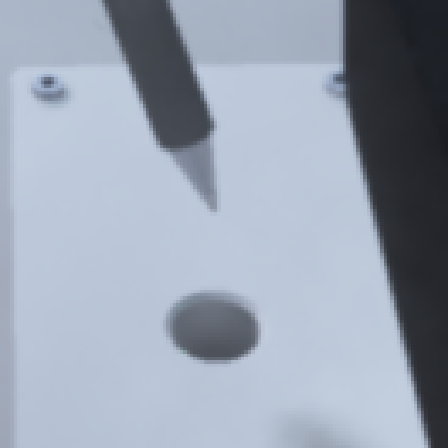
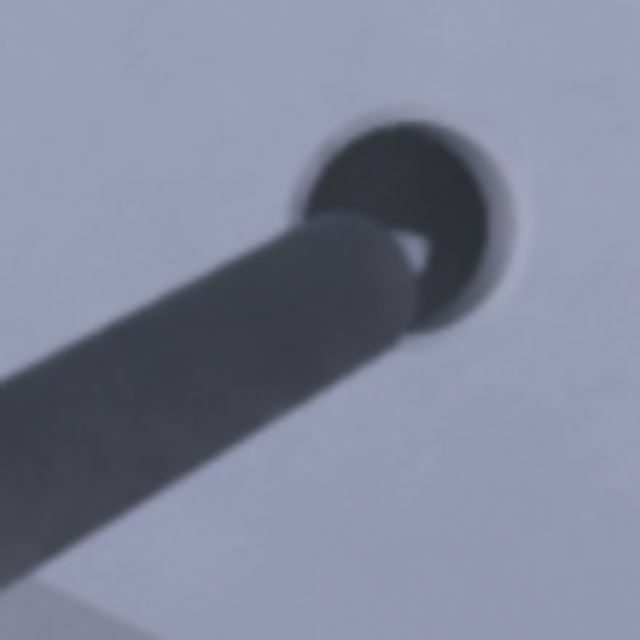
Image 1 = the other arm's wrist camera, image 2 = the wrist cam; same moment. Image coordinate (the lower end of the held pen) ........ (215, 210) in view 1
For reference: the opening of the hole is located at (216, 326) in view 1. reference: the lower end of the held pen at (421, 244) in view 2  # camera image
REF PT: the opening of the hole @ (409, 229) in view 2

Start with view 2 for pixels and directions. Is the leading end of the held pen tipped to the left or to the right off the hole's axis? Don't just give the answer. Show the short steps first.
Leading end at (421, 244)
50 mm back along its center line: (23, 470)
If it were straight, that would be at (501, 249)
The difference has a component of 469.5 px to the left
At about 24.37 px/mm, that's 469.5 / 24.37 = 19.3 mm
Its back end leans asin(19.3 / 50) = 23° that way, so its leading end points to the right
Final answer: right
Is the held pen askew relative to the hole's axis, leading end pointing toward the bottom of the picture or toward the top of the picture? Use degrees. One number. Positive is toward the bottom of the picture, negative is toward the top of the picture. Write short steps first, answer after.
Leading end at (421, 244)
50 mm back along its center line: (23, 470)
If it were straight, that would be at (501, 249)
The difference has a component of 226.0 px toward the bottom of the picture
At about 24.28 px/mm, that's 226.0 / 24.28 = 9.3 mm
Its back end leans asin(9.3 / 50) = 11° that way, so its leading end points toward the top of the picture
Final answer: -11
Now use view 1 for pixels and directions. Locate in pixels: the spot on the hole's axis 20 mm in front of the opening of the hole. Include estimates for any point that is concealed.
(222, 217)
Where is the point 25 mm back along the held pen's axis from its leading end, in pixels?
(151, 43)
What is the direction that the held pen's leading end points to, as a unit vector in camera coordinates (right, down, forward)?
[0.31, 0.84, 0.44]
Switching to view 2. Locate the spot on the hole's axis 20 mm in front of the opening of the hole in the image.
(433, 229)
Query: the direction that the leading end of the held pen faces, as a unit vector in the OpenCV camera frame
[0.47, -0.35, 0.81]
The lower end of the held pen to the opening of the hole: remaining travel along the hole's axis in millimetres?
21.0 mm
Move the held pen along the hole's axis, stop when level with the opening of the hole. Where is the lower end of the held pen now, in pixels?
(397, 242)
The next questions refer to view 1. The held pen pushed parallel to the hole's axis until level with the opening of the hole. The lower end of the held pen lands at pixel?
(208, 325)
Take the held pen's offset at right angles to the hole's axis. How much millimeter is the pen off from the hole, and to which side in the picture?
1.0 mm to the left
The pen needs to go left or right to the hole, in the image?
Right
